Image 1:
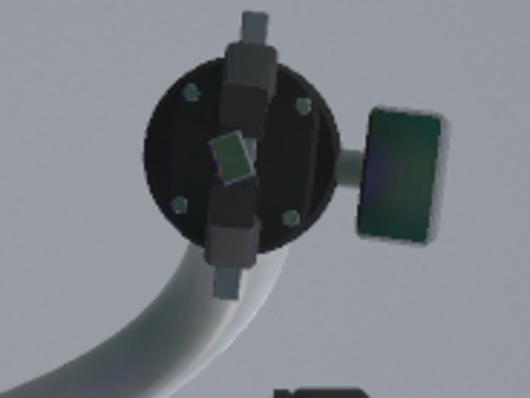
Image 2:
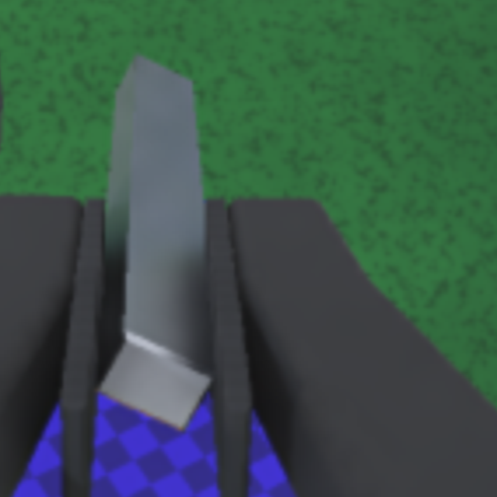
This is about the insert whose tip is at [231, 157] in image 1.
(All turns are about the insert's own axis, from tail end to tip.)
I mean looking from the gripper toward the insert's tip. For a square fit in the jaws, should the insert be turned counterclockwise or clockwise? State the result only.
Counterclockwise
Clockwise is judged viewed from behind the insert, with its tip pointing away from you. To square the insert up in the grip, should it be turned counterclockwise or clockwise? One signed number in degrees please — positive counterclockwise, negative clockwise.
27
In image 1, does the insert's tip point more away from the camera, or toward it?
Toward
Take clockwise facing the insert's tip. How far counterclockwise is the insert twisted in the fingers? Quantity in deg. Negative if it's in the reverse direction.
27
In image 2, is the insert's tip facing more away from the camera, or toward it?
Away
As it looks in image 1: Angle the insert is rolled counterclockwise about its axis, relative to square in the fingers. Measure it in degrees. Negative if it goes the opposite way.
27
